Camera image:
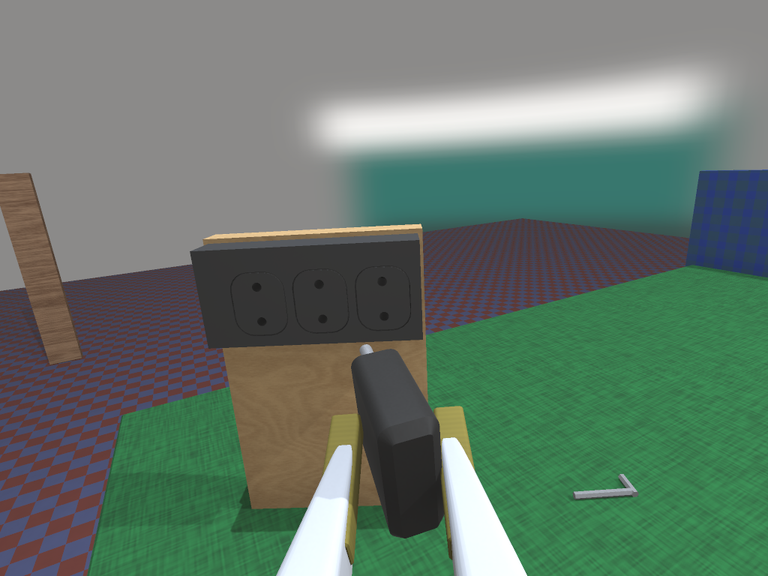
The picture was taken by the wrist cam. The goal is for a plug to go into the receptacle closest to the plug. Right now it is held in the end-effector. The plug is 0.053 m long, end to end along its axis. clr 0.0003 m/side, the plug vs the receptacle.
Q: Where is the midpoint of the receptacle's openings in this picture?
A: (383, 299)
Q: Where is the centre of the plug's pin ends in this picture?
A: (368, 371)
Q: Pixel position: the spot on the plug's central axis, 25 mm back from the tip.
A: (386, 416)
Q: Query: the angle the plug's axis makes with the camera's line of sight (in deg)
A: 36
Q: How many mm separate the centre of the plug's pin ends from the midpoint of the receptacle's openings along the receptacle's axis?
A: 68.2 mm
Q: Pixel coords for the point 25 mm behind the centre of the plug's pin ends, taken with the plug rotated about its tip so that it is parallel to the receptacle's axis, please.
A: (362, 411)
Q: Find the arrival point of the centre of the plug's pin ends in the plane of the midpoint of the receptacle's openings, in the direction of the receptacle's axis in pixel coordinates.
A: (377, 308)
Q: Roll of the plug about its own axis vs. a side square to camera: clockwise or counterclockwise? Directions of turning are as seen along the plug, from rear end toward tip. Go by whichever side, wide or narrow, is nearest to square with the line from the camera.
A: Clockwise
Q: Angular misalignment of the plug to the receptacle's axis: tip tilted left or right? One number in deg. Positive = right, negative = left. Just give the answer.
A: -18
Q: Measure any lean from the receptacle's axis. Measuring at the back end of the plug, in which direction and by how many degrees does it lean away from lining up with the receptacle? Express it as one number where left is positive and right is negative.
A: -18°
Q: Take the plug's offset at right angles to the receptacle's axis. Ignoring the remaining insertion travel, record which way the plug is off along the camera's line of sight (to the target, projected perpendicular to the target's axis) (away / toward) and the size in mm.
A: Away, 5.4 mm
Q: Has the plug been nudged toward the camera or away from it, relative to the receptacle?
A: Away from it
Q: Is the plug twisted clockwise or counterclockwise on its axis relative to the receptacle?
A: Counterclockwise
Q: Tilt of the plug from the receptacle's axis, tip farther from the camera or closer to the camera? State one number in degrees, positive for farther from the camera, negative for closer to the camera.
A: -3
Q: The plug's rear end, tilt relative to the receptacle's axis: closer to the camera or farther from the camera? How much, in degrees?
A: 3° farther
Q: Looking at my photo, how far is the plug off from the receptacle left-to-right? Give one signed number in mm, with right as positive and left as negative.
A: -2.3 mm
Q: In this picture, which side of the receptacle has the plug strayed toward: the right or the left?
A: It has strayed toward the left.
